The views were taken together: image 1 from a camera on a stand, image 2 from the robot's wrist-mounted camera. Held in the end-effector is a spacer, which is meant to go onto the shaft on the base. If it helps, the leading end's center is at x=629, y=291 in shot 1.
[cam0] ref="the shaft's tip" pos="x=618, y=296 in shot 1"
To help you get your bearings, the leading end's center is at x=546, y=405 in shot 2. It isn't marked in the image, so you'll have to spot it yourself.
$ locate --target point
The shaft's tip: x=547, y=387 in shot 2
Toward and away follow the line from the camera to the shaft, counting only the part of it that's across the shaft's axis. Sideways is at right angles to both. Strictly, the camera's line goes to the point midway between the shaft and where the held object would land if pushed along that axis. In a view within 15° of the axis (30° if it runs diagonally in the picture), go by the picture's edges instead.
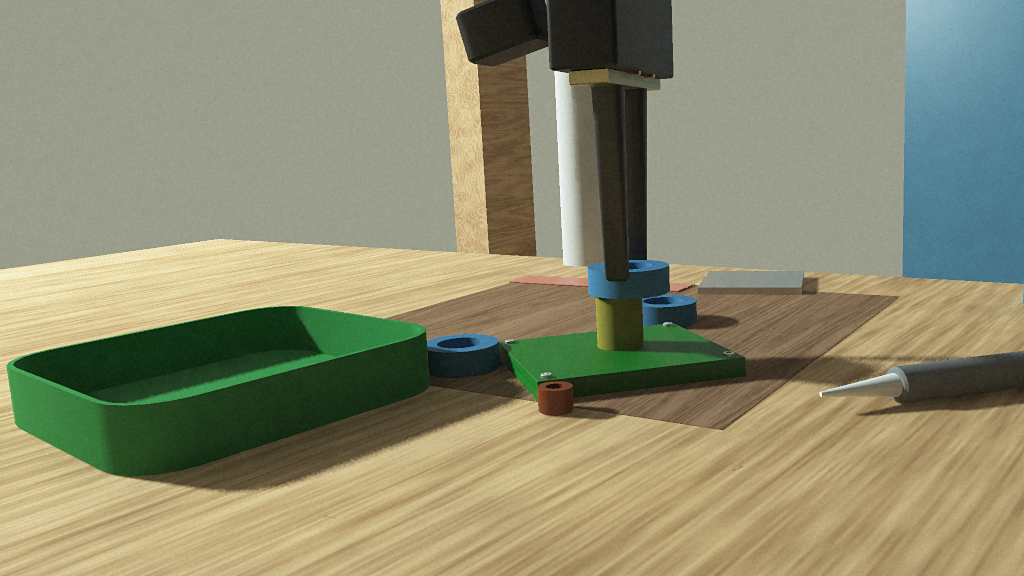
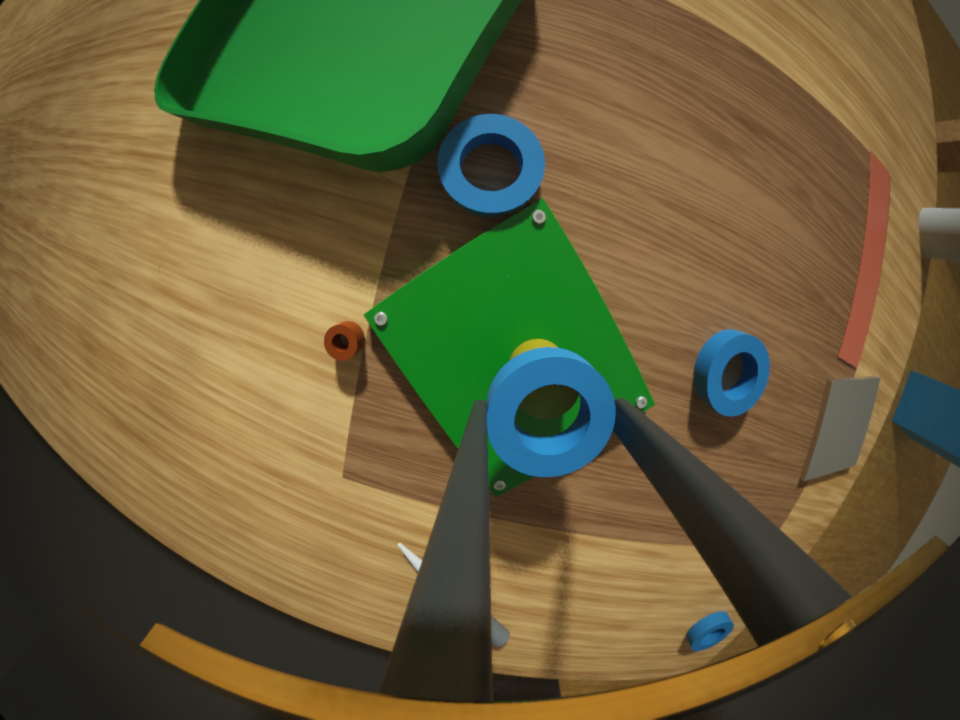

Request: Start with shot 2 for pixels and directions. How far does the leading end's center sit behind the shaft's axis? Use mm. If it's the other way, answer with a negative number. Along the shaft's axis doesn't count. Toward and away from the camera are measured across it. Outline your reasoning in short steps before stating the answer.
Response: Shot 2: leading end at x=546, y=405, shaft at x=547, y=387
Shot 1: leading end at x=629, y=291, shaft at x=618, y=296
Let g be the gap along the axis, d the offset away from shot 2's camera, and s the offset to the right in shot 2
s ≈ -2.9 mm
In shot 2 it looks 4.9 mm out along the axis: 0.36 g + 0.93 d + 0.03 s = 4.9
In shot 1 it looks 1.9 mm out along the axis: 0.98 g + 0.04 d + 0.18 s = 1.9
Solving: g = 2.3 mm, d = 4.5 mm
Answer: 4.5
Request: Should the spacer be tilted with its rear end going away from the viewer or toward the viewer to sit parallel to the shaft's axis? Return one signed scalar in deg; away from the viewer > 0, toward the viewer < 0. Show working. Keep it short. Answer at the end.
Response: If it were straight, the spacer would be seen about 24° from end-on
It's seen about 24° from end-on
Its rear end leans 24 - 24 = 0°
Answer: 0
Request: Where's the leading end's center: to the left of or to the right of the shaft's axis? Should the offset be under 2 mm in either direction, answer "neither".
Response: left
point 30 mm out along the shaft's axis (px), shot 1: x=616, y=235
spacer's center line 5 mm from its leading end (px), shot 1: x=628, y=281
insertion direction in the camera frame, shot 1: [0.06, 0.99, 0.16]
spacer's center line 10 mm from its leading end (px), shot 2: x=551, y=417
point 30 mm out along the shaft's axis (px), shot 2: x=566, y=425
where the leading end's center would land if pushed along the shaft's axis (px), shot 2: x=545, y=402
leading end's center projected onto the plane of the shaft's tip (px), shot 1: x=629, y=296
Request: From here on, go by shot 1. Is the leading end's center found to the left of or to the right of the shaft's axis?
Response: right
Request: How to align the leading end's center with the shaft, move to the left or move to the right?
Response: left
